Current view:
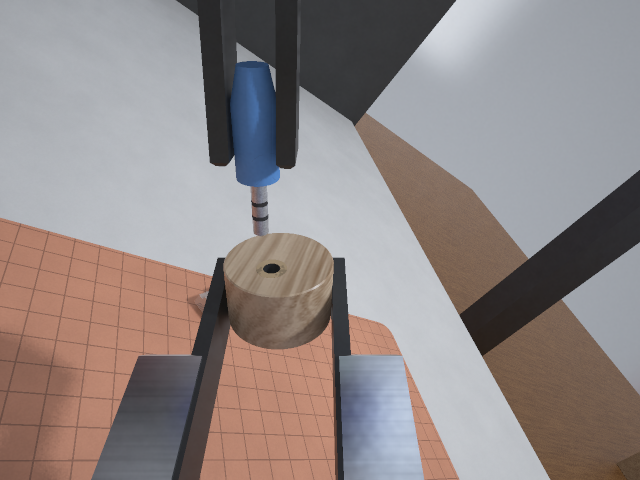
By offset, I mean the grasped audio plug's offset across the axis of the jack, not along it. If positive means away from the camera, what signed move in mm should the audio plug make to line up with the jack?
+1.4 mm
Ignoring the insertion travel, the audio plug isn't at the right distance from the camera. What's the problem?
It's too close to the camera.
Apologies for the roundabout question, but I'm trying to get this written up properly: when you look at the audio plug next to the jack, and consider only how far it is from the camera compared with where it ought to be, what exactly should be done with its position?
Move it farther from the camera
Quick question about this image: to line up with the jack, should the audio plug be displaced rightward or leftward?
It should be displaced rightward.
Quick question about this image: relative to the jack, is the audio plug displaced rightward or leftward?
It's displaced leftward.
